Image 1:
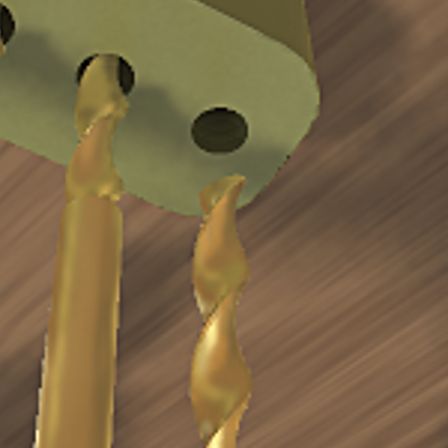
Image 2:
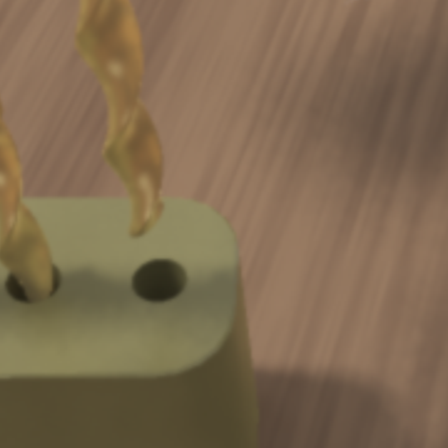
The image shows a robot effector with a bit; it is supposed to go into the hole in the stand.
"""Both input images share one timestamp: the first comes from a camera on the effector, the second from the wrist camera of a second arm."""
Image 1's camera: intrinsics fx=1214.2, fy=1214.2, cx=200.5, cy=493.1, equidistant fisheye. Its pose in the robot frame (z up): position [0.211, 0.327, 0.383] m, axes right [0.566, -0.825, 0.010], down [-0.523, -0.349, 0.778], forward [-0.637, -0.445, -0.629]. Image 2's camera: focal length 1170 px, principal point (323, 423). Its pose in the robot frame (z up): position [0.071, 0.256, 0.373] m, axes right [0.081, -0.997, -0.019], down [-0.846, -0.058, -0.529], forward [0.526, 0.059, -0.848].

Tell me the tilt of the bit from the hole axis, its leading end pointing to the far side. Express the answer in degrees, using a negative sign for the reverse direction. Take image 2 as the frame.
5
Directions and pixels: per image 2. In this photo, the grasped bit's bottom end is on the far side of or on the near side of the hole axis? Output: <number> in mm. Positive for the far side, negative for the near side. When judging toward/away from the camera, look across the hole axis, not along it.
-0.2
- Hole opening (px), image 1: (219, 131)
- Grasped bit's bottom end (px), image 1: (222, 188)
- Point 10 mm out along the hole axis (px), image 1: (222, 185)
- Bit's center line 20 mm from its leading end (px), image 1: (221, 333)
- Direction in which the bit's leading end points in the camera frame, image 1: [0.01, -0.83, 0.56]
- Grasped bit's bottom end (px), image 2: (146, 217)
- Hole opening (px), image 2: (159, 280)
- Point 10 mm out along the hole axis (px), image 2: (146, 218)
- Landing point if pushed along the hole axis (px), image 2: (160, 281)
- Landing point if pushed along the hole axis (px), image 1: (219, 132)
